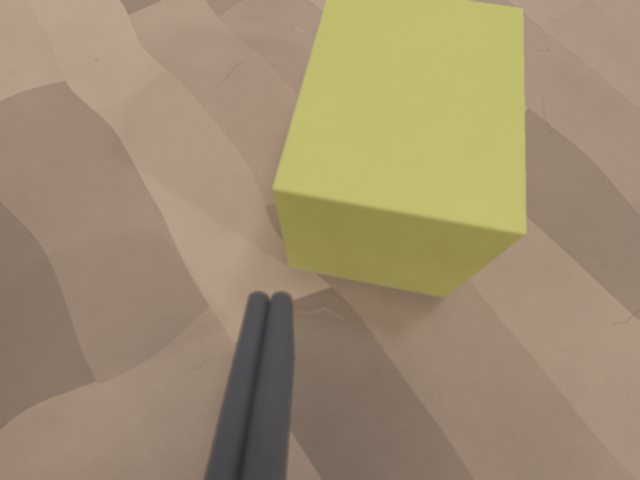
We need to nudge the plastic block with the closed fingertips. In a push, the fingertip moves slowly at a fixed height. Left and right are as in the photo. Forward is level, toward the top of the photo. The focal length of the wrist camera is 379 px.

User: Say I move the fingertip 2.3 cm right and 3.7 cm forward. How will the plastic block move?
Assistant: It slides along with almost no turn.
